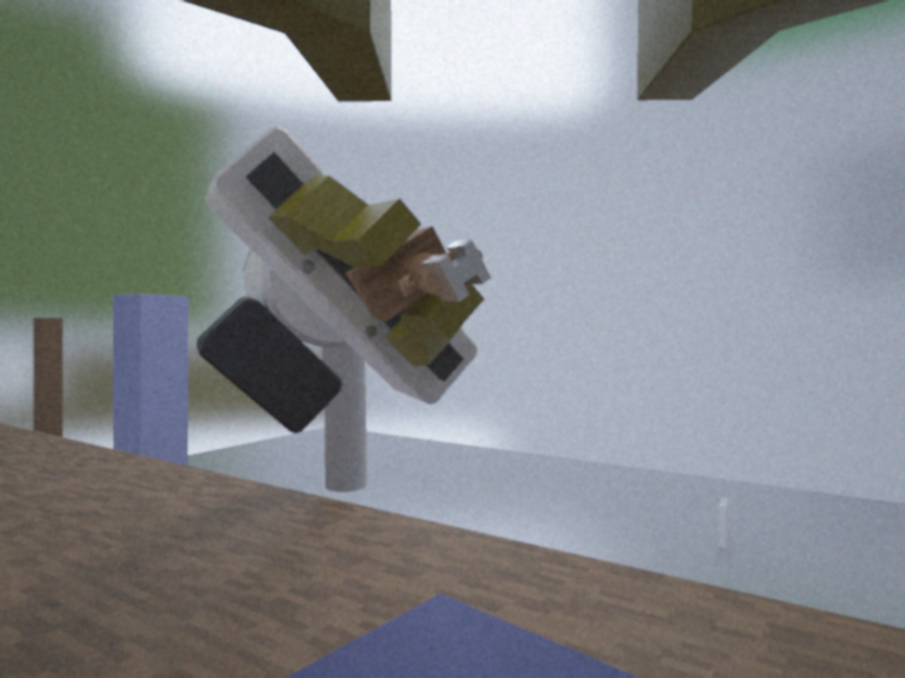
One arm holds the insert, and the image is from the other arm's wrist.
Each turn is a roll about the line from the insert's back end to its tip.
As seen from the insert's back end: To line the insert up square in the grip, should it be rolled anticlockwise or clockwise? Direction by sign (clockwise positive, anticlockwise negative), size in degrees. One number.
+13.0
